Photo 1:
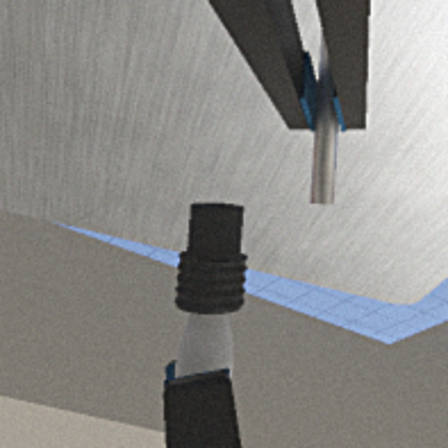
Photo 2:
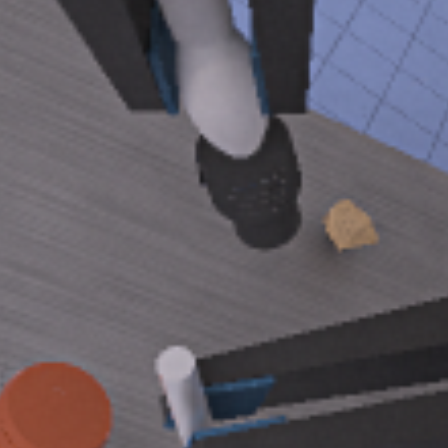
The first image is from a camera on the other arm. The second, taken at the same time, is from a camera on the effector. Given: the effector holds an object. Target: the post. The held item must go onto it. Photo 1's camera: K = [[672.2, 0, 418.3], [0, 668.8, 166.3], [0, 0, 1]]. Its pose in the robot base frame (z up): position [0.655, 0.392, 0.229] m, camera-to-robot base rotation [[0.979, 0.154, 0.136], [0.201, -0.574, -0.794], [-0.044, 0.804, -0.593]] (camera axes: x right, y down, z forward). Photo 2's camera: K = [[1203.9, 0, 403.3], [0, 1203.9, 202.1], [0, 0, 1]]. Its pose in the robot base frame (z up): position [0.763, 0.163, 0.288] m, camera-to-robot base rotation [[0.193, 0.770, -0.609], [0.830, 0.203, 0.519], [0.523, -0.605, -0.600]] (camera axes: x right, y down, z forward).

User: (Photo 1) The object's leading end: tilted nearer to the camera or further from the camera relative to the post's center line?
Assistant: Nearer
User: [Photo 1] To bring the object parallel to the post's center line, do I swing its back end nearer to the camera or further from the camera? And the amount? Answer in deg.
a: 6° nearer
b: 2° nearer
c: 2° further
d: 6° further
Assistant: a
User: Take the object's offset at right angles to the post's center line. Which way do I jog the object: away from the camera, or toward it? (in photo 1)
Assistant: away
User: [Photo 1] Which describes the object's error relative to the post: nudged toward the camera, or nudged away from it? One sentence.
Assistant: It's nudged toward the camera.
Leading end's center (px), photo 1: (217, 205)
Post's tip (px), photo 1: (321, 204)
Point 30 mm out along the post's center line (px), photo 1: (314, 318)
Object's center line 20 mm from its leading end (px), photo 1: (210, 290)
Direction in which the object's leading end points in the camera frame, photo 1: [0.09, -1.00, -0.03]
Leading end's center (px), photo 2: (268, 221)
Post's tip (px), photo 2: (175, 363)
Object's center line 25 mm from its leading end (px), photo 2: (240, 138)
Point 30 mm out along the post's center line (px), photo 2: (146, 273)
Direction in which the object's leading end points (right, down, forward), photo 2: [0.08, 0.55, 0.83]
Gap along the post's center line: 1.6 mm
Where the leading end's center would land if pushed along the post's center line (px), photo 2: (268, 226)
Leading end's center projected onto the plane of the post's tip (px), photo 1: (218, 198)
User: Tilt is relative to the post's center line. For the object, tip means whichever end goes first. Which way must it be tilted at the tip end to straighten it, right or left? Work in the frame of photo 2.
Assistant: left
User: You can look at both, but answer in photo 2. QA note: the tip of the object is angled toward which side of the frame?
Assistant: Right
